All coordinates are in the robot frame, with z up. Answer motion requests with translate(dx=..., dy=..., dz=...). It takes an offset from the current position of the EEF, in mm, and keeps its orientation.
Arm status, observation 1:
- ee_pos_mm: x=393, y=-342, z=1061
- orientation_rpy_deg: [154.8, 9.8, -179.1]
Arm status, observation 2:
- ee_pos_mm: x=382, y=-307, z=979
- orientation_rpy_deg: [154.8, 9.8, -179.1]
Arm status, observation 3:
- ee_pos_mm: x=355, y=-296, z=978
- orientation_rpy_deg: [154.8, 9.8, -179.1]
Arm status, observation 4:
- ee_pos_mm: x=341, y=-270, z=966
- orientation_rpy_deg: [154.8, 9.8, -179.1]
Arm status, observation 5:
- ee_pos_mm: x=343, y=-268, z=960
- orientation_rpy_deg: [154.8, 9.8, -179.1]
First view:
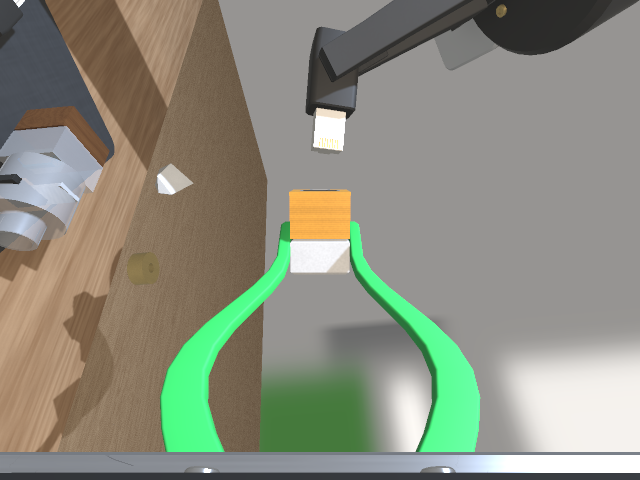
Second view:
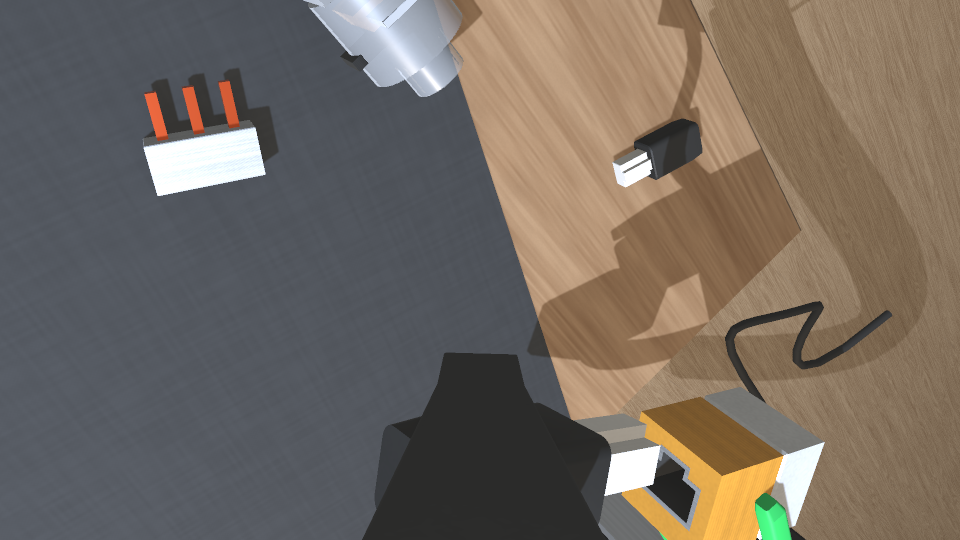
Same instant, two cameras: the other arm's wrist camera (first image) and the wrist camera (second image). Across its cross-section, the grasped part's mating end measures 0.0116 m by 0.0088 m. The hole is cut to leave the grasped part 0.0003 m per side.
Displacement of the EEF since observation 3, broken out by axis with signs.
x=-12, y=28, z=-18
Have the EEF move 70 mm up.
translate(dx=0, dy=0, dz=70)
